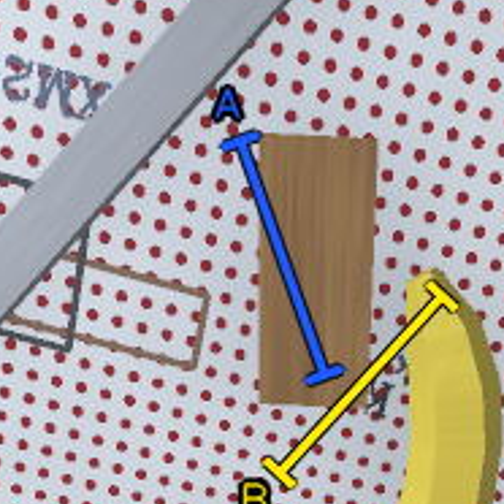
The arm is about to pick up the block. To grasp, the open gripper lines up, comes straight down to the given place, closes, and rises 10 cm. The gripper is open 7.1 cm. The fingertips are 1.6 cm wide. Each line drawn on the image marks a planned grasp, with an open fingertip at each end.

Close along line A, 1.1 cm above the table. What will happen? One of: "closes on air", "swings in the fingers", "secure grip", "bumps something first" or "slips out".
bumps something first
